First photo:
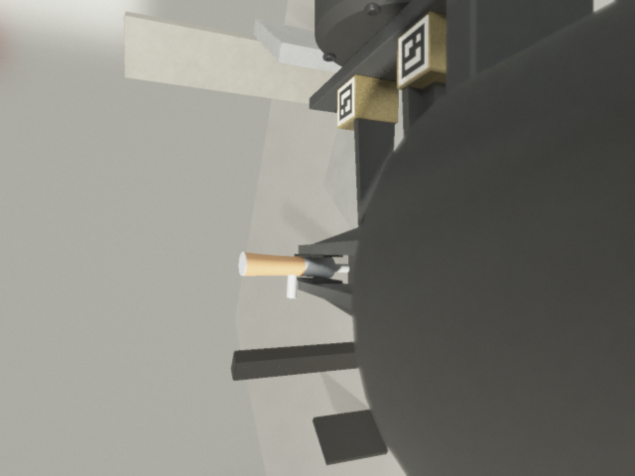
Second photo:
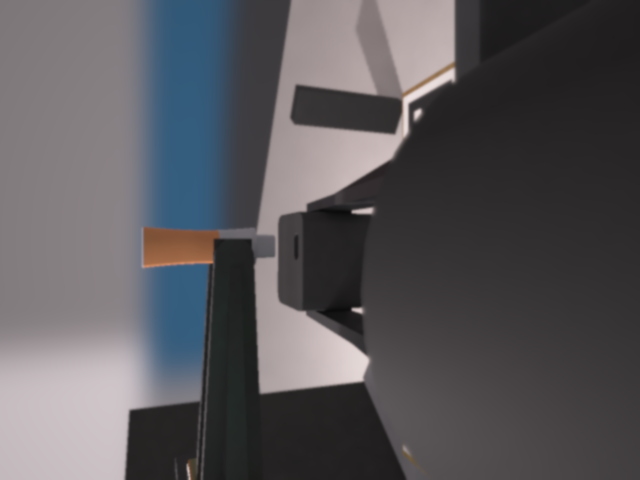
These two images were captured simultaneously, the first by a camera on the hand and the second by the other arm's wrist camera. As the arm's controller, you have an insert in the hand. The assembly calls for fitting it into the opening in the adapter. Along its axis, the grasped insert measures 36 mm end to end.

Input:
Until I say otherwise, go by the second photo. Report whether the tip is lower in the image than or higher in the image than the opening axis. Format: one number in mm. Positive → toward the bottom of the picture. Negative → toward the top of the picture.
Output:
-0.1
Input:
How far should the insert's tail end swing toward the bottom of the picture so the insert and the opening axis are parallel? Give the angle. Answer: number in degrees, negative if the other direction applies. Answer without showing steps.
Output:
0
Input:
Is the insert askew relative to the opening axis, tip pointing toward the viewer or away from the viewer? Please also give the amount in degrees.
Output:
Away, 1°
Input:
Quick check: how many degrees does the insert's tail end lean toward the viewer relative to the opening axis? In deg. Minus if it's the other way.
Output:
1
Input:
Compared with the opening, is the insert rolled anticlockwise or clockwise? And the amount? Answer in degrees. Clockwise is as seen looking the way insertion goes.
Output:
0°
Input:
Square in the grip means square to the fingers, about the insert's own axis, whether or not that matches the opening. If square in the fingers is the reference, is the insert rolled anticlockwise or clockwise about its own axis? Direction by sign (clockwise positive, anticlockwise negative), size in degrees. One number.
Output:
0
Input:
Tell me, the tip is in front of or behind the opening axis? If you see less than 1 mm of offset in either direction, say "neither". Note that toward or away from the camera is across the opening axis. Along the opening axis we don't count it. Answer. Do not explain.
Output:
Behind
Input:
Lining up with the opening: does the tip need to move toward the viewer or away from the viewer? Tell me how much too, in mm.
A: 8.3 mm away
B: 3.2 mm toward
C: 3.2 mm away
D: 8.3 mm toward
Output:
B
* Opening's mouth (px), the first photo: (360, 259)
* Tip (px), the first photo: (345, 267)
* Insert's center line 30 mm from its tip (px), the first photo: (260, 264)
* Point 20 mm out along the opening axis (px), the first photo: (307, 257)
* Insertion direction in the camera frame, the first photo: [0.93, 0.04, 0.36]
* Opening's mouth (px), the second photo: (296, 246)
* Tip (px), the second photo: (274, 246)
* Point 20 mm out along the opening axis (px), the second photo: (227, 246)
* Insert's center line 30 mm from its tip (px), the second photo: (166, 246)
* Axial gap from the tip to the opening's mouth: 5.8 mm
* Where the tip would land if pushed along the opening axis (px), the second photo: (292, 246)
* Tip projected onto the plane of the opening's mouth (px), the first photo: (360, 268)
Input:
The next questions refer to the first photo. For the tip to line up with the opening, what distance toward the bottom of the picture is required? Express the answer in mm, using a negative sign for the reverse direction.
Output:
-3.2
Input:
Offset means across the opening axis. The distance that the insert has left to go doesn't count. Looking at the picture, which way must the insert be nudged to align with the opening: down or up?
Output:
Up
